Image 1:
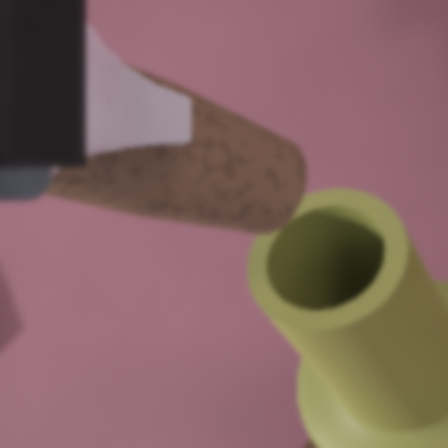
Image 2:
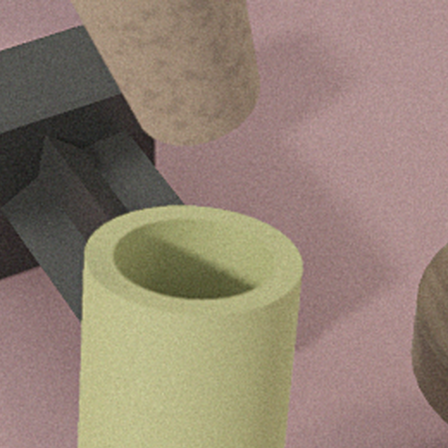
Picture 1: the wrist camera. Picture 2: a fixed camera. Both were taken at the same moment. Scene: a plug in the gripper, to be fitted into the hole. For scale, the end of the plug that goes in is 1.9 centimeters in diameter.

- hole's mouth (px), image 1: (323, 256)
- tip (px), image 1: (270, 186)
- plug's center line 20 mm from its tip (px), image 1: (162, 152)
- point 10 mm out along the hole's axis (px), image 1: (302, 225)
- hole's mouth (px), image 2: (193, 258)
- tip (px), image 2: (197, 95)
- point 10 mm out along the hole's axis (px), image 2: (198, 184)
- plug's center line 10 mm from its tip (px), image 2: (176, 36)
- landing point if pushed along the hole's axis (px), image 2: (186, 258)
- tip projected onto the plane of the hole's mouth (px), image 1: (318, 256)
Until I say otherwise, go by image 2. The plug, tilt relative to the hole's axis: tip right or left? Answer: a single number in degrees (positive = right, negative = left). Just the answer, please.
16.2
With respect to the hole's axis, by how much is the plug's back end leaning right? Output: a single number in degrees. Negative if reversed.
-16.2
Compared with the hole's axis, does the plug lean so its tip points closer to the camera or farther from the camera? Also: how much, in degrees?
farther, 23.0 degrees
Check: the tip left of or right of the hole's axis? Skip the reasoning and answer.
left
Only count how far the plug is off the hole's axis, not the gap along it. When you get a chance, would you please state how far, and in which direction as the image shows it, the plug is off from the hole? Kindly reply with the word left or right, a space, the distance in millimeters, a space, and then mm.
left 0.8 mm
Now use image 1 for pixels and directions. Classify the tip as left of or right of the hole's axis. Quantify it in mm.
left, 0.6 mm
